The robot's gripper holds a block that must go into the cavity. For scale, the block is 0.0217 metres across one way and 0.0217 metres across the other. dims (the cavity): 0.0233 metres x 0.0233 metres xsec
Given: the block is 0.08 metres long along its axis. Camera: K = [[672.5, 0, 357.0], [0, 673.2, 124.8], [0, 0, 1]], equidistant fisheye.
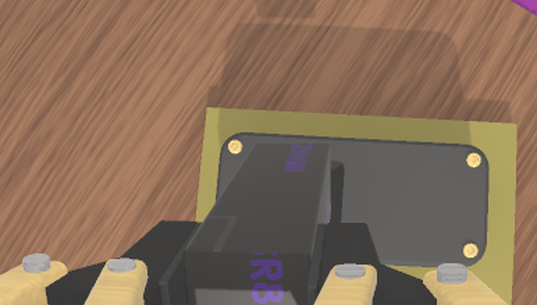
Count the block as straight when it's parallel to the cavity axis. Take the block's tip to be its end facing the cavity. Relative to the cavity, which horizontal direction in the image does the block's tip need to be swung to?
Right

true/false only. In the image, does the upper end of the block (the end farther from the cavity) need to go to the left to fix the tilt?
true

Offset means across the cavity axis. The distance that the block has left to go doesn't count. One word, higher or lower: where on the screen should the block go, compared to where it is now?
lower

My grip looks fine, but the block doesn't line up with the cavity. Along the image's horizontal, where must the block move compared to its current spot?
To the right of it.

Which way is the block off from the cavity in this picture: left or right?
left

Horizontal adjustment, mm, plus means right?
1 mm

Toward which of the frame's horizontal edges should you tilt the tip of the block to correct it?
Toward the bottom edge

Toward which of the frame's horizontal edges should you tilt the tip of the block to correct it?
Toward the bottom edge

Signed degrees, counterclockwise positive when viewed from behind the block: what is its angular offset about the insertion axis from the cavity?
+3
